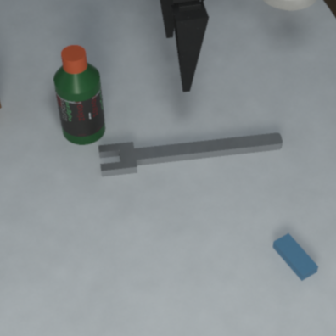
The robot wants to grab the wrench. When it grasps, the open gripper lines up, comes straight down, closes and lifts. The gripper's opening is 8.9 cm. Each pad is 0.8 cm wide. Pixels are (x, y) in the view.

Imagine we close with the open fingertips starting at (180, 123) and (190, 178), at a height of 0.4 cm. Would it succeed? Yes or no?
Yes
